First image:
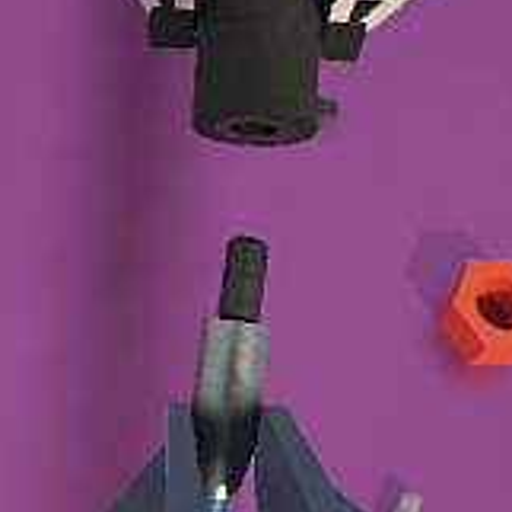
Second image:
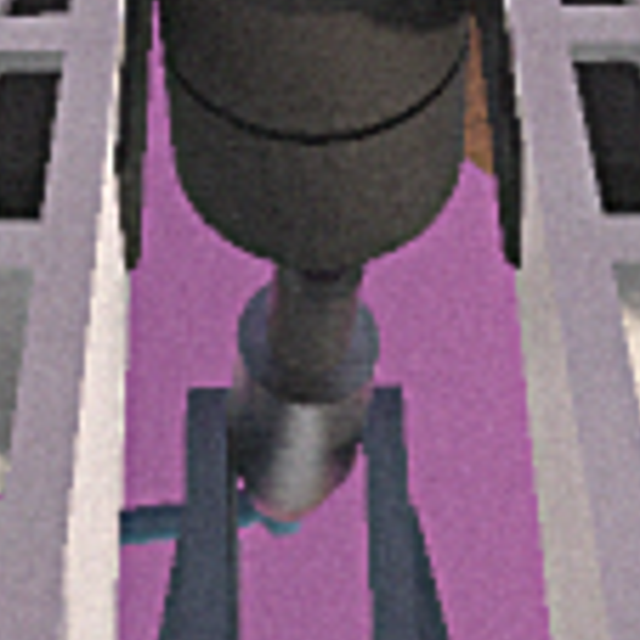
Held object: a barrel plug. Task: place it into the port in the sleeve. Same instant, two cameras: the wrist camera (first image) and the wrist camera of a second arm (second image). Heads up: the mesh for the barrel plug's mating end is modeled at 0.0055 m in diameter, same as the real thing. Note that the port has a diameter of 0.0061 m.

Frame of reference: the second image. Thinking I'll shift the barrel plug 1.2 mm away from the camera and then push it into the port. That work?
No. That move goes the wrong way. Tilt the barrel plug's tail end 5.0° right, pivoting on its leading end. Move the barrel plug 1.2 mm toward the camera. Then push it straight in.
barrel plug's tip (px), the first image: [249, 239]
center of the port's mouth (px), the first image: [254, 129]
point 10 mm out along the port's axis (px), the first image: [251, 204]
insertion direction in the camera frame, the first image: [0.05, -1.00, 0.03]
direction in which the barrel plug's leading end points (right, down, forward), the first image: [0.14, -0.99, -0.01]
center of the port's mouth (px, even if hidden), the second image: [317, 140]
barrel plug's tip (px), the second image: [320, 255]
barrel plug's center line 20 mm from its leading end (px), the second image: [298, 401]
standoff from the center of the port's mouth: 14.3 mm
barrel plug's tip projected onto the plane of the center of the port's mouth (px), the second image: [316, 123]
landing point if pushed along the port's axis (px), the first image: [253, 131]
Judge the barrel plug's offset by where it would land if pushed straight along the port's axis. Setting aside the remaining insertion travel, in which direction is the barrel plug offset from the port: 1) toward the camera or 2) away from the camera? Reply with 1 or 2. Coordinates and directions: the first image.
2
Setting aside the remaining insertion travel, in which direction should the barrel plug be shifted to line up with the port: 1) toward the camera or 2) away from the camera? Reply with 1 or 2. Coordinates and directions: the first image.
1
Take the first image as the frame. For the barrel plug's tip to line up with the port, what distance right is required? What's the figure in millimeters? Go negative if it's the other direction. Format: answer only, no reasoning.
+0.1
